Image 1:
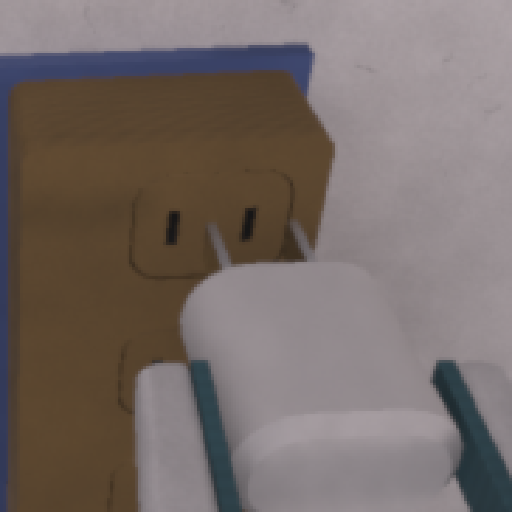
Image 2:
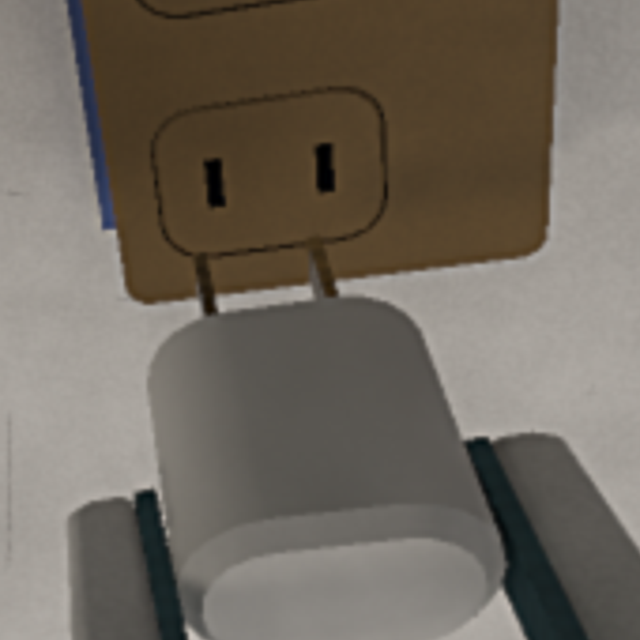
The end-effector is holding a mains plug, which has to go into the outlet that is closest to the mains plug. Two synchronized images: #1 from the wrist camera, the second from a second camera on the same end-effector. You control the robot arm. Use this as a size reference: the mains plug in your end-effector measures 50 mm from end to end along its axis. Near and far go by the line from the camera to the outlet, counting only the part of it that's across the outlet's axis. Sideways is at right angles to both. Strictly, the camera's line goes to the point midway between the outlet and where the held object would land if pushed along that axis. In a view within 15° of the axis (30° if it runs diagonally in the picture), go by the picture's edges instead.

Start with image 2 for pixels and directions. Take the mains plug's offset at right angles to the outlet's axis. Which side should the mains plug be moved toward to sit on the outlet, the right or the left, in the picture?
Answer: right

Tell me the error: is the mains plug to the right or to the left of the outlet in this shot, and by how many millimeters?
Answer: To the left, 3.5 millimeters

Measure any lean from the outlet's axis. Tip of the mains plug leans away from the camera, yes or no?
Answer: No

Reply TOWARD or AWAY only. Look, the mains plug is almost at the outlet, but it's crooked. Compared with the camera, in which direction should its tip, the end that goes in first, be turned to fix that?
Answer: AWAY

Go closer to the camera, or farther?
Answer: Closer.

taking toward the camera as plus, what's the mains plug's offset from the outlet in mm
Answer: -4.7 mm
